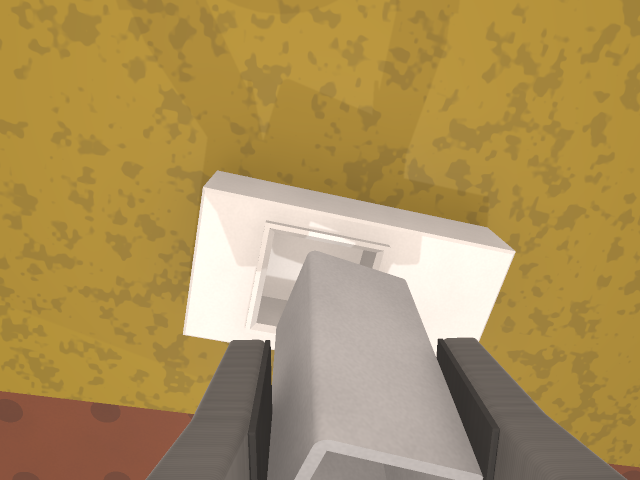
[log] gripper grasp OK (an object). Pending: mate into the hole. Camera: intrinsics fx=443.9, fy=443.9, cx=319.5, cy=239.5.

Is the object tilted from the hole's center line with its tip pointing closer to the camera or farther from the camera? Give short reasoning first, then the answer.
If it were straight, the object would be seen about 30° from end-on
It's seen about 36° from end-on
Its rear end leans 36 - 30 = 6° farther from the camera, so its tip points closer to the camera
Final answer: closer
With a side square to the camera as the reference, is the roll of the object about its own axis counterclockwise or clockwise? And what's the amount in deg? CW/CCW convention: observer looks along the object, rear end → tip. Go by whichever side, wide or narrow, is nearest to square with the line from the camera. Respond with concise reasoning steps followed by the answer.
Across its tip, its midline runs from (291, 292) to (387, 321)
Square to the camera, that would run from (288, 314) to (391, 300)
So it's rolled about 29° clockwise
Final answer: clockwise, 29°
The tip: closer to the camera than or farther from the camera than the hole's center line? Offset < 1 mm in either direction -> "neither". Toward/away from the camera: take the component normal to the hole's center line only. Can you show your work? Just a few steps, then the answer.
Tip at (340, 307), hole at (315, 291)
Gap along the axis ≈ 9.0 mm
Pushed straight in, it lands at (337, 292)
Its miss has a component of 3.8 px farther from the camera
Scale that way ≈ 2.91 px/mm
Offset = 3.8 / 2.91 = 1.3 mm
Final answer: farther
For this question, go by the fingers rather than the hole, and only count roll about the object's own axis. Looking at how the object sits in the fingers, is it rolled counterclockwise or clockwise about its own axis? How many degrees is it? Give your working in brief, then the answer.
Across its tip, its midline runs from (291, 292) to (387, 321)
Square in the fingers, that would run from (288, 307) to (391, 306)
So it's rolled about 21° clockwise
Final answer: clockwise, 21°
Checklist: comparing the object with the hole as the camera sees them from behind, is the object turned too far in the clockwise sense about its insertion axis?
Yes
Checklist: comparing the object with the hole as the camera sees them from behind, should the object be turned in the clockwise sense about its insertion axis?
No
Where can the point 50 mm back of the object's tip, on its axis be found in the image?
(361, 463)
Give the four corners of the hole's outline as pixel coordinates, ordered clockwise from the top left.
(274, 234), (377, 254), (351, 342), (255, 325)
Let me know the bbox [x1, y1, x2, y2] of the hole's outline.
[255, 234, 377, 342]
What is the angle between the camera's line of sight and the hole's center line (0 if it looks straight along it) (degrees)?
27°
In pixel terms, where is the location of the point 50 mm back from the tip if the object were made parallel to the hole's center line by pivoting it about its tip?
(361, 442)
